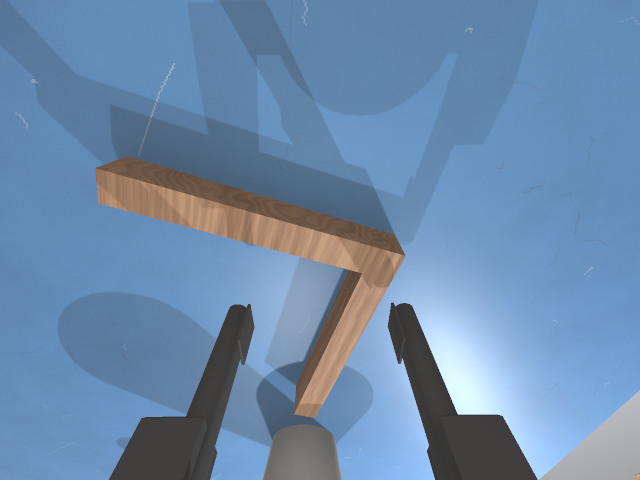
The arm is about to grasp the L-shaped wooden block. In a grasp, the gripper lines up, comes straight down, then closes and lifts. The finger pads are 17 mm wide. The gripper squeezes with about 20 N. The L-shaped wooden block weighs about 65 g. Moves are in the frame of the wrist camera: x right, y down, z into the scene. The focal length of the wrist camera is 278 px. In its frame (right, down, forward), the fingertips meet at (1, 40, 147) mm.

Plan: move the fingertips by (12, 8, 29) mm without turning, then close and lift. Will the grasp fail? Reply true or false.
false

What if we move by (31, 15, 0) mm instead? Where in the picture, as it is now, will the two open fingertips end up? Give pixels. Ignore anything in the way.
(312, 343) and (448, 342)
